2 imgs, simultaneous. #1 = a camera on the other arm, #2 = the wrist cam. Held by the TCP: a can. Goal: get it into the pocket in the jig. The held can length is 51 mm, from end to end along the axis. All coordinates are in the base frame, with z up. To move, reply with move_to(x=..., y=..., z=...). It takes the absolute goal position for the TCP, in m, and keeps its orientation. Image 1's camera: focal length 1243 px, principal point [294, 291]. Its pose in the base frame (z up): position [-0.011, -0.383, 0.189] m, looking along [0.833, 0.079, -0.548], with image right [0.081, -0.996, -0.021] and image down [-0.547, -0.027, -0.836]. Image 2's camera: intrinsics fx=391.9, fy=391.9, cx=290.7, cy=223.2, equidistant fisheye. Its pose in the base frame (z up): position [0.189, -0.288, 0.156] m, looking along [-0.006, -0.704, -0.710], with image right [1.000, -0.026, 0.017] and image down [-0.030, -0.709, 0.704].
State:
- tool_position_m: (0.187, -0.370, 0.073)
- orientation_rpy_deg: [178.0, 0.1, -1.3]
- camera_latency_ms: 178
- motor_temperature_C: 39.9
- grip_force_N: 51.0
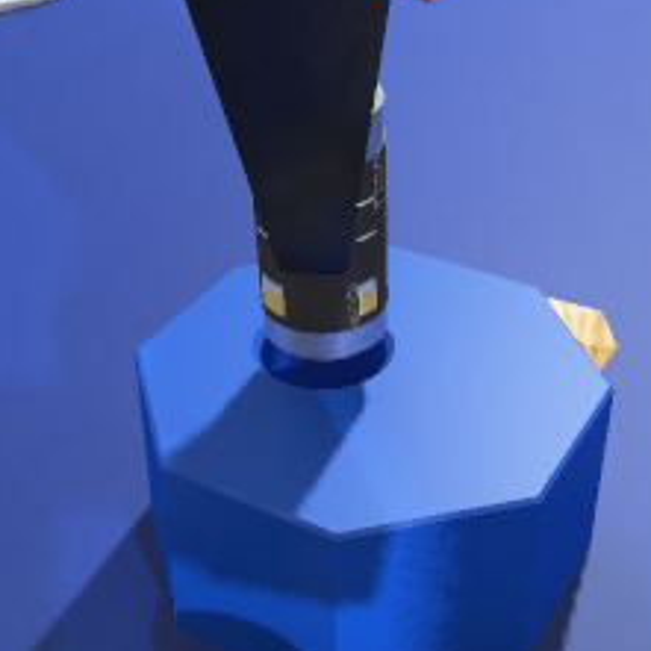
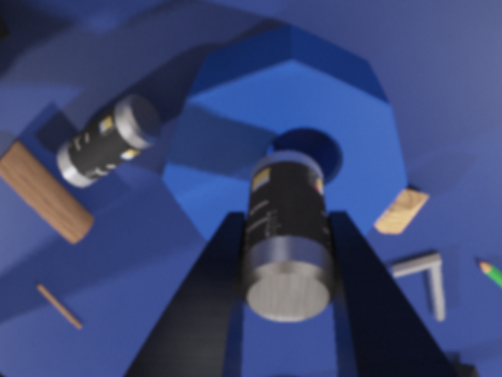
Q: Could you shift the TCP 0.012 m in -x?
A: move_to(x=0.175, y=-0.370, z=0.073)

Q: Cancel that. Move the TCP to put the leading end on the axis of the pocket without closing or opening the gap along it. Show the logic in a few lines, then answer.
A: Now at (0.187, -0.370, 0.073)
Move by (0.006, 0.001, 0.000)
x: 0.187 + 0.006 = 0.193
y: -0.370 + 0.001 = -0.369
z: 0.073 + 0.000 = 0.073
Final answer: move_to(x=0.193, y=-0.369, z=0.073)
